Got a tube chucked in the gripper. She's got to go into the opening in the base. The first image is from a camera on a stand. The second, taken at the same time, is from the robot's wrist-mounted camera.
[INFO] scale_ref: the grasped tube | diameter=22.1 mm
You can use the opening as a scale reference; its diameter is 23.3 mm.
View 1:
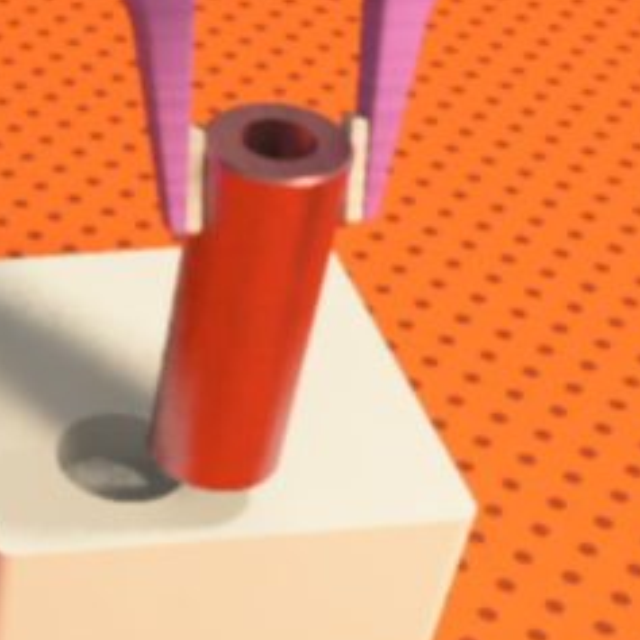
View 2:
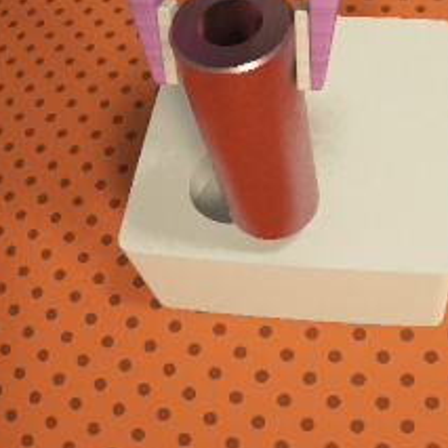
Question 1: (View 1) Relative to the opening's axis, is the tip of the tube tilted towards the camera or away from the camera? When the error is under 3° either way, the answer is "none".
none
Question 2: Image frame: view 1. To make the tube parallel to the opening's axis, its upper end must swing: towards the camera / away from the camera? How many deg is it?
0°
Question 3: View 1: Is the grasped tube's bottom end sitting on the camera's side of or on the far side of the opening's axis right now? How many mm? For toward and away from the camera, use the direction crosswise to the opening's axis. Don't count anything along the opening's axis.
camera's side, 3.0 mm
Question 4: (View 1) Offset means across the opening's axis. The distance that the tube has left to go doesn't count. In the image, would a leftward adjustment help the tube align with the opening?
Yes
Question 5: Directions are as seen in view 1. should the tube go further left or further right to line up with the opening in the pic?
further left
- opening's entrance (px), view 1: x=122, y=457
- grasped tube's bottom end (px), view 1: x=213, y=447
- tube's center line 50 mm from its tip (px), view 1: x=266, y=197
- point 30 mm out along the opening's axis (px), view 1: x=145, y=320
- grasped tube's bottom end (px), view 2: x=272, y=198
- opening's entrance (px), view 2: x=233, y=183
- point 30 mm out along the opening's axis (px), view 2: x=210, y=113
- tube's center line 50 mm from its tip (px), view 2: x=239, y=60
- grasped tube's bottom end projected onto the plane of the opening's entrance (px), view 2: x=277, y=214
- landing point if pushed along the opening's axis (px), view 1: x=206, y=483
